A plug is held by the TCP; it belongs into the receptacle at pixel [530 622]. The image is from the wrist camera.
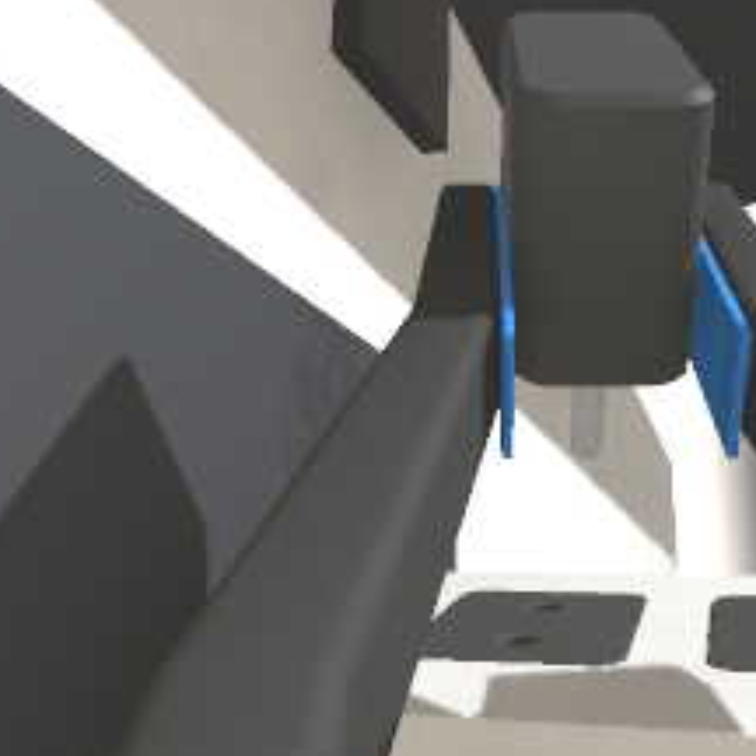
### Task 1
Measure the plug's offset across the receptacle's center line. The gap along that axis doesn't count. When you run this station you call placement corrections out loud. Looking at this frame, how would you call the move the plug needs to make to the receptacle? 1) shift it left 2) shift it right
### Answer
1
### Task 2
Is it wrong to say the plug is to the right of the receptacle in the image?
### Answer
No
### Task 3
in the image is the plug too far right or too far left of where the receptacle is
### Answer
too far right
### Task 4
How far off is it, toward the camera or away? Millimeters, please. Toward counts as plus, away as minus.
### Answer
+12.2 mm
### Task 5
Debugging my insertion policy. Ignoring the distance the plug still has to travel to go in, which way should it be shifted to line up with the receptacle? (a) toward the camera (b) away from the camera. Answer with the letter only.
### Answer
b
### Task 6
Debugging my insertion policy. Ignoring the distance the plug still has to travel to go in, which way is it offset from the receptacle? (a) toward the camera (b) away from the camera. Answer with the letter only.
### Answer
a
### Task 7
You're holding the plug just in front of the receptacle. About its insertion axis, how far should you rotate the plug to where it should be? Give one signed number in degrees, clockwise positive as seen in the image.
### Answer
+14°
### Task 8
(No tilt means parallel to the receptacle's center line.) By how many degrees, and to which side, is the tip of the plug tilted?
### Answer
4° to the left
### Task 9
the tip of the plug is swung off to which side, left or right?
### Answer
left
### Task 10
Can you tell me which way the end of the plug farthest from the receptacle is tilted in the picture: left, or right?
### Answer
Right
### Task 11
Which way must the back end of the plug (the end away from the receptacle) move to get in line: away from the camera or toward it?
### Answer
Away from the camera
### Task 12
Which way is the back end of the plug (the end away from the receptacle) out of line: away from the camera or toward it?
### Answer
Toward it
